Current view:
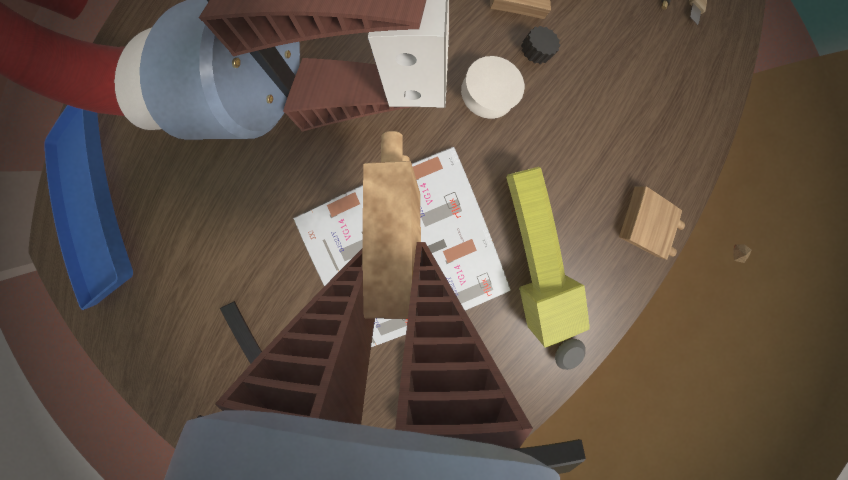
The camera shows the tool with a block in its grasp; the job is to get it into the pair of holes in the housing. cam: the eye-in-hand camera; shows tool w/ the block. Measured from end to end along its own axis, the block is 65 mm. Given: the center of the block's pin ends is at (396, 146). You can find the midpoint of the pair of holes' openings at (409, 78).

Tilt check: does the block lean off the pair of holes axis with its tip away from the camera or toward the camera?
Toward
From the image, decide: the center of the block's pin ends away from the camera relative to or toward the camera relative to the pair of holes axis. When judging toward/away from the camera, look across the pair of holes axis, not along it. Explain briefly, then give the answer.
Tip at (396, 146), pair of holes at (409, 78)
Gap along the axis ≈ 27.9 mm
Pushed straight in, it lands at (402, 91)
Its miss has a component of 12.8 px away from the camera
Scale that way ≈ 1.28 px/mm
Offset = 12.8 / 1.28 = 10.0 mm
Final answer: Away
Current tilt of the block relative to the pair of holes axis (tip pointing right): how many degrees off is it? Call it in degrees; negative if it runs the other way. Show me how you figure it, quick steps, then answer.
Tip at (396, 146)
50 mm back along its center line: (397, 270)
If it were straight, that would be at (386, 269)
The difference has a component of 11.1 px right
At about 2.6 px/mm, that's 11.1 / 2.6 = 4.3 mm
Its back end leans asin(4.3 / 50) = 5° that way, so its tip points left
Final answer: -5
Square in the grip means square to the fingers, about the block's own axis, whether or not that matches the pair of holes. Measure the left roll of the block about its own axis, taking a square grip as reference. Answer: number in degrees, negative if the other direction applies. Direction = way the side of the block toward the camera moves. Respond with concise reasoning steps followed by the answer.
Across its tip, its midline runs from (387, 147) to (405, 146)
Square in the fingers, that would run from (387, 147) to (405, 146)
So it's rolled about 0°
Final answer: 0
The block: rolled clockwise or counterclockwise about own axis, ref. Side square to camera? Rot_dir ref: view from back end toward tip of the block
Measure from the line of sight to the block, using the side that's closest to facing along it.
Counterclockwise
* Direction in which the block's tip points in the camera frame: [-0.02, -1.00, 0.08]
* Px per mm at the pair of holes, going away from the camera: 1.4
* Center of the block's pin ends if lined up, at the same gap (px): (403, 137)
